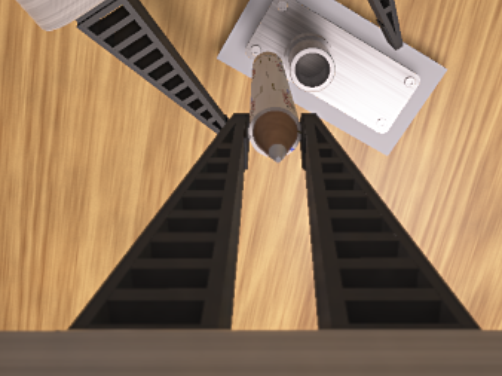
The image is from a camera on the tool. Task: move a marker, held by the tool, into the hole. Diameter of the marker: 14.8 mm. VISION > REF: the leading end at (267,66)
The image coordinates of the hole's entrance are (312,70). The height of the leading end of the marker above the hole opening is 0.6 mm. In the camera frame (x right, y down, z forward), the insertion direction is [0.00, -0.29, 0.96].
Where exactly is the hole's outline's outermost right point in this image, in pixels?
(330,70)
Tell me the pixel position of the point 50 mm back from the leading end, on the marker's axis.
(270,87)
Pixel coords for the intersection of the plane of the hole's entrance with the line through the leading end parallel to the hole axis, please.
(267,66)
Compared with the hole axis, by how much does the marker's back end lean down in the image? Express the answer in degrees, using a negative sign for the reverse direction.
-3
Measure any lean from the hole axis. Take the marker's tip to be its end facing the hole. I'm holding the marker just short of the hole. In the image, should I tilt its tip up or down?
Up
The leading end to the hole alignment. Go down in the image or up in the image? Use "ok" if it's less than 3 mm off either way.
ok
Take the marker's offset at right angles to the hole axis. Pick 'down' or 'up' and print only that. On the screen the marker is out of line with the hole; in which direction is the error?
up
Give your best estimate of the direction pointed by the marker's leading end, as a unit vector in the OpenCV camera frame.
[-0.04, -0.23, 0.97]
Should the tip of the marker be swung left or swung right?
It should be swung right.
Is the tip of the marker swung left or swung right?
It's swung left.
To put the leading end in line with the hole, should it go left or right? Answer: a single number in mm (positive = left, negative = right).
-21.6
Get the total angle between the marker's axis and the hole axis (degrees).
4 deg
